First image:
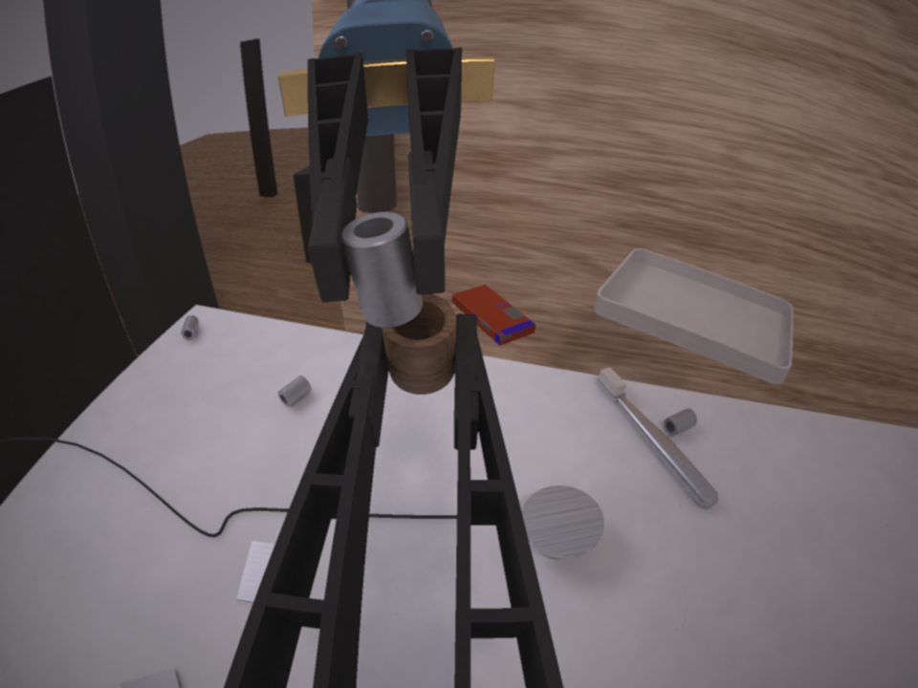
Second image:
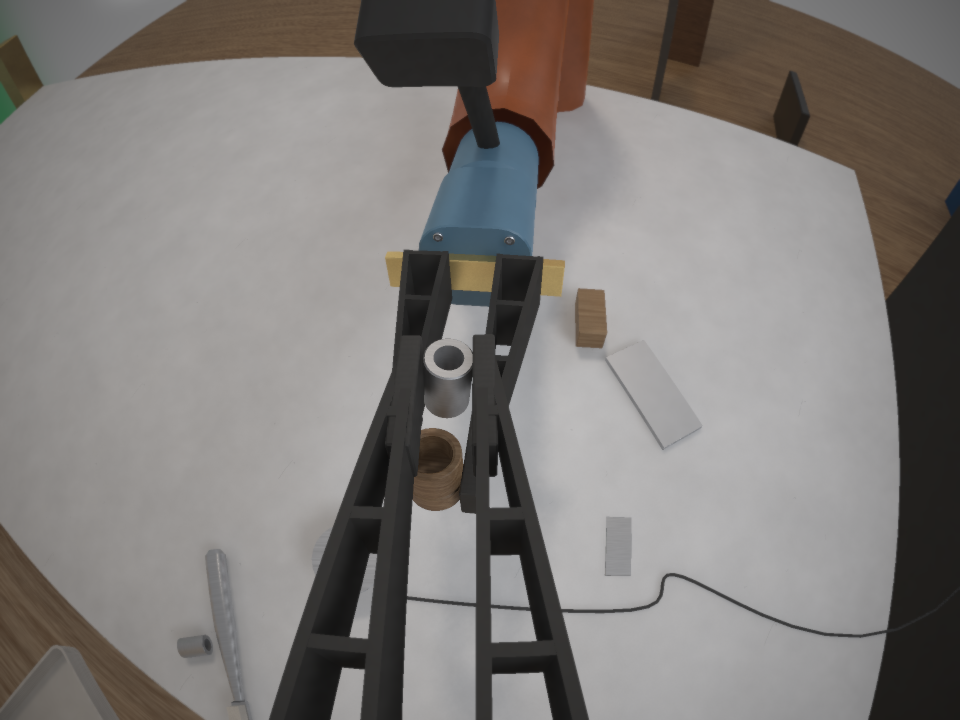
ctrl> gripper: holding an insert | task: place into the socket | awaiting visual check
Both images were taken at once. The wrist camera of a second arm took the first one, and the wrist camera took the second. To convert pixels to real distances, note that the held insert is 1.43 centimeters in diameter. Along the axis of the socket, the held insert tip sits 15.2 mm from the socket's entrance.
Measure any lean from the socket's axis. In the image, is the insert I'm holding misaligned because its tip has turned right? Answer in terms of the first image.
Yes

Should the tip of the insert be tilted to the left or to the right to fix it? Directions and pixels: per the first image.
The tip should be tilted to the left.

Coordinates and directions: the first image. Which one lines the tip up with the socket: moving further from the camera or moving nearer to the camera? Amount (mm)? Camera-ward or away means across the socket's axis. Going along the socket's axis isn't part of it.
Further, 10.2 mm

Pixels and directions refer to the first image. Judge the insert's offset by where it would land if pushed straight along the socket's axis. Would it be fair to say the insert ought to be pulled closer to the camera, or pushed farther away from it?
pushed

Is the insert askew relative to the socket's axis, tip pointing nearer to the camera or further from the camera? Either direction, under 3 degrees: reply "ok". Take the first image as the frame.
Nearer
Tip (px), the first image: (392, 307)
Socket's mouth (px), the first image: (418, 317)
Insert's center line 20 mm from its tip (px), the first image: (374, 233)
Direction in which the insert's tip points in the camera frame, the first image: [0.10, 0.72, 0.68]
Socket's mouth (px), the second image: (430, 452)
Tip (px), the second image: (446, 398)
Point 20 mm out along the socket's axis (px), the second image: (424, 416)
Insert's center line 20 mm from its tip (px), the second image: (448, 360)
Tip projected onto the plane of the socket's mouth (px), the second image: (449, 426)
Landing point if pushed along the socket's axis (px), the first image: (397, 348)
